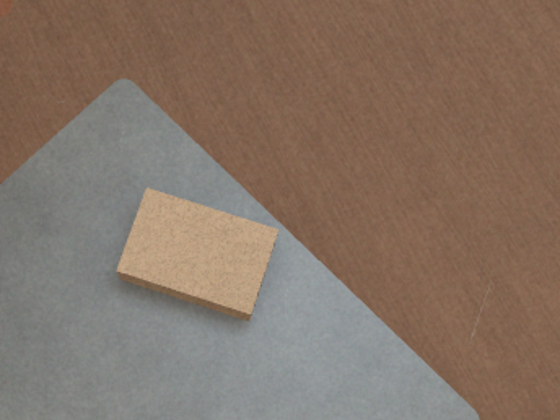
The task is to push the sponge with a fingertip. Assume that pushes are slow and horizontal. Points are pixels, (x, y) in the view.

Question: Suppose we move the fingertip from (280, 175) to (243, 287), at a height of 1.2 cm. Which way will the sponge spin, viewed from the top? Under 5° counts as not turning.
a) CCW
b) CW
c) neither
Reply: b
